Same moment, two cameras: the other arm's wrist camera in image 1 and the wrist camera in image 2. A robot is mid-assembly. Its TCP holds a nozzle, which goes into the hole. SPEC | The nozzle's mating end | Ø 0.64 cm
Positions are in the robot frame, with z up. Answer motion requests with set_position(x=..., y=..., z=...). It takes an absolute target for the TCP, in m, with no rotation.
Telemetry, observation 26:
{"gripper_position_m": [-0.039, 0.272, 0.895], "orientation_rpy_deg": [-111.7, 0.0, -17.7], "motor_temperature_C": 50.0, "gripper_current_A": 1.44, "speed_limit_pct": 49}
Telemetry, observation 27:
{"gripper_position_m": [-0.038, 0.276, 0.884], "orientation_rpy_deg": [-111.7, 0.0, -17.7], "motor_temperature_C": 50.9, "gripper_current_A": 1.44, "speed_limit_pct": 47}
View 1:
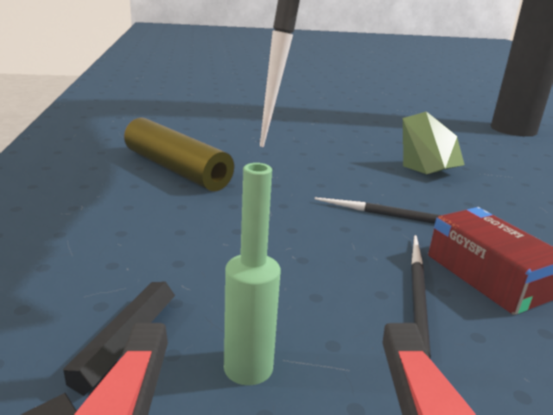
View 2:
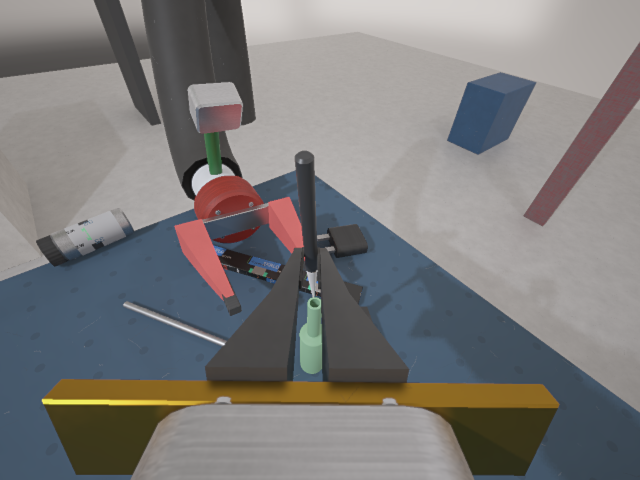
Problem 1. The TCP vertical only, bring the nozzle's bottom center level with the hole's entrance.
set_position(x=-0.038, y=0.276, z=0.876)
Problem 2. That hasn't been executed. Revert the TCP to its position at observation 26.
set_position(x=-0.039, y=0.272, z=0.895)
